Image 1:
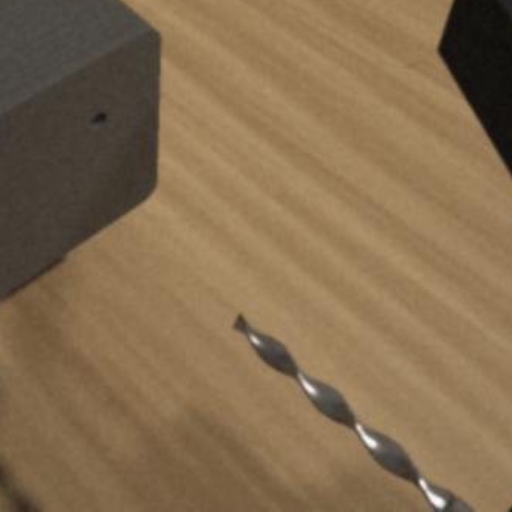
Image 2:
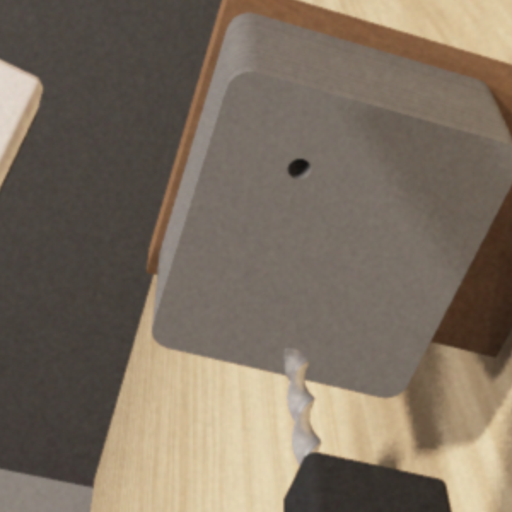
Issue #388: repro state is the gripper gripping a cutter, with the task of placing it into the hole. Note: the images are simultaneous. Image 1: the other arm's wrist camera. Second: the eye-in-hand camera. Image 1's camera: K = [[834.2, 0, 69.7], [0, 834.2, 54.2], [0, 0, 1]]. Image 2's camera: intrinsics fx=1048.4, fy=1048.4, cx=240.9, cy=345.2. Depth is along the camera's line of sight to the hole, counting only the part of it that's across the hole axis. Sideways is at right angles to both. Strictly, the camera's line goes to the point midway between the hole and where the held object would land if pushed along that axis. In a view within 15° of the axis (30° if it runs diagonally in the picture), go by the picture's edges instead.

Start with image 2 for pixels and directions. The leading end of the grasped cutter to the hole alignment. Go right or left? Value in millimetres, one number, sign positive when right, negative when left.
3

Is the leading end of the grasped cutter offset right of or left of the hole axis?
Left

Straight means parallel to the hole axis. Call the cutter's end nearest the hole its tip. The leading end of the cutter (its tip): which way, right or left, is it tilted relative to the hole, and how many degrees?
Left, 2°

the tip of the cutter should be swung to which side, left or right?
right

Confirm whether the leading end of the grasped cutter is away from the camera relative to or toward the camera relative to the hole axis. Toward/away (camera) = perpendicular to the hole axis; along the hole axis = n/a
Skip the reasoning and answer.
Away

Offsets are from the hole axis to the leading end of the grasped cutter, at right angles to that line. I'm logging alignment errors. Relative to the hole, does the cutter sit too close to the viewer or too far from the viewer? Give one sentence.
It sits too far from the viewer.

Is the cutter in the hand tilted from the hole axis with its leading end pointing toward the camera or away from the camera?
Away

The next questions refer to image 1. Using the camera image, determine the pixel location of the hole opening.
(97, 121)

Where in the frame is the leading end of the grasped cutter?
(237, 321)

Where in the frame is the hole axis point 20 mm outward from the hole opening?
(177, 202)

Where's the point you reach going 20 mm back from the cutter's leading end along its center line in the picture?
(364, 432)

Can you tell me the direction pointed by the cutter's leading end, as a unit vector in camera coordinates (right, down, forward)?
[-0.67, -0.50, 0.55]

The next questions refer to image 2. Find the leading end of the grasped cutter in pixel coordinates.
(295, 354)

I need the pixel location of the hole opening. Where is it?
(299, 169)

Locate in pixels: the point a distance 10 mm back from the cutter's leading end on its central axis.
(301, 398)

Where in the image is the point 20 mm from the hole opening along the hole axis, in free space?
(306, 236)

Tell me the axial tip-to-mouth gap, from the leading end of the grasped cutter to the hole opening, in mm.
40 mm

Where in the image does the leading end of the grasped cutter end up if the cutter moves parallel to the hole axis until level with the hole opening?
(284, 201)

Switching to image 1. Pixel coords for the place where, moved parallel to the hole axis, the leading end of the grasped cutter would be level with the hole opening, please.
(67, 138)
